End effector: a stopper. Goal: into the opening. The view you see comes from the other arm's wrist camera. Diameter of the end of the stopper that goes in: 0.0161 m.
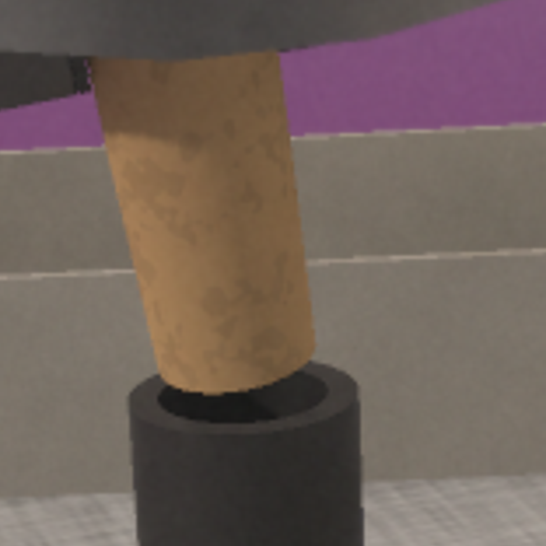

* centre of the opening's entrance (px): [243, 394]
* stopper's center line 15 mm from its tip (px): [209, 203]
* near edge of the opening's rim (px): [244, 423]
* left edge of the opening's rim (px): [157, 398]
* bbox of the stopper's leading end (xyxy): [158, 319, 315, 393]
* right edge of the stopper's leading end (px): [315, 343]
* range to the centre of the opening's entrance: 26.6 cm
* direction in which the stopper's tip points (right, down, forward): [0.18, 0.84, 0.52]
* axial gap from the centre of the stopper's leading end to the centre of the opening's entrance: 7.0 mm
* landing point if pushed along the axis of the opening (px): [240, 428]

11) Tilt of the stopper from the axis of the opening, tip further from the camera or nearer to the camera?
further

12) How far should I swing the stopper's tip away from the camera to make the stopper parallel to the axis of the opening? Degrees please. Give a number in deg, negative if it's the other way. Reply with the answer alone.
-7

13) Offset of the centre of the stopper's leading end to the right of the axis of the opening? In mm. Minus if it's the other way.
-0.4

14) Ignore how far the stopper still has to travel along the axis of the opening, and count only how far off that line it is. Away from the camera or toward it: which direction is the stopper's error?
Toward the camera.

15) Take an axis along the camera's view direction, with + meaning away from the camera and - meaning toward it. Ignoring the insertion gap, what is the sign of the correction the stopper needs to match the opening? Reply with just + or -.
+

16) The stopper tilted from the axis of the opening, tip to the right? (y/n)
yes

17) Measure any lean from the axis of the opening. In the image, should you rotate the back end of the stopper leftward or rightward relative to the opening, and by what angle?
Rightward, 7°
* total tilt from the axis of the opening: 10°
